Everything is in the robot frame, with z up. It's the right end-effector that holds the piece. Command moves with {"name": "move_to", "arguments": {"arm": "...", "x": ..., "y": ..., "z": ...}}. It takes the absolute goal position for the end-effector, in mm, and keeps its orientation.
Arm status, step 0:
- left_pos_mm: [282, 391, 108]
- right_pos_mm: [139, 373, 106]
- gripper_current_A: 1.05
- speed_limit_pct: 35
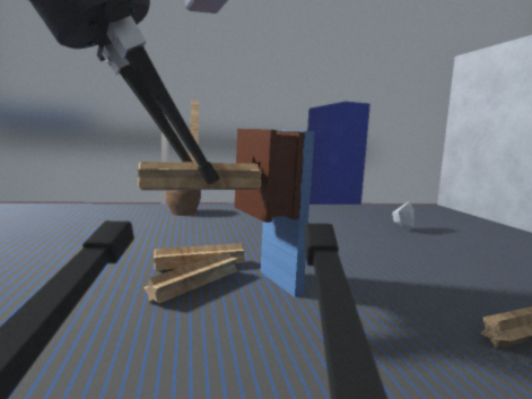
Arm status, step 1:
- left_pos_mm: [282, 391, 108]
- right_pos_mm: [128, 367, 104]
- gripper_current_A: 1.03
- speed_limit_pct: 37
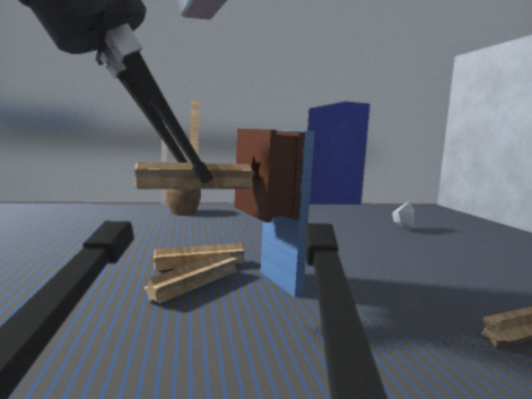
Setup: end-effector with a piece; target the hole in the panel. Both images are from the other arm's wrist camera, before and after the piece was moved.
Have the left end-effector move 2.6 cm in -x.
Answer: {"name": "move_to", "arguments": {"arm": "left", "x": 256, "y": 391, "z": 108}}

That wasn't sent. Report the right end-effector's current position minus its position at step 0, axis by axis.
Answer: [-11, -6, -2]

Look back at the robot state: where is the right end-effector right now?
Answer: [128, 367, 104]
